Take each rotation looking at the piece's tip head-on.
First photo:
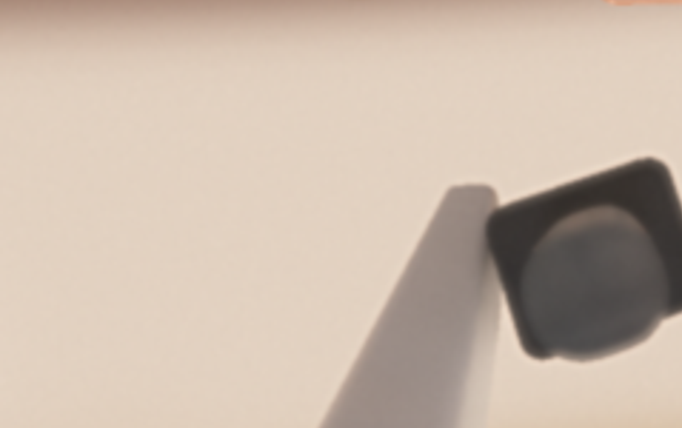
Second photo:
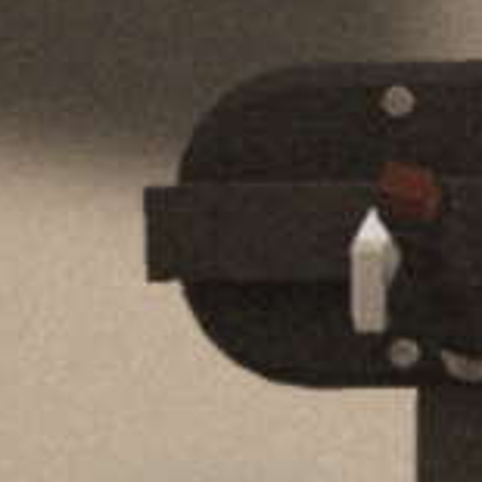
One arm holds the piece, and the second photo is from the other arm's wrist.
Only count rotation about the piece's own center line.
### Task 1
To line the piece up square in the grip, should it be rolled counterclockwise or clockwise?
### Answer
Counterclockwise
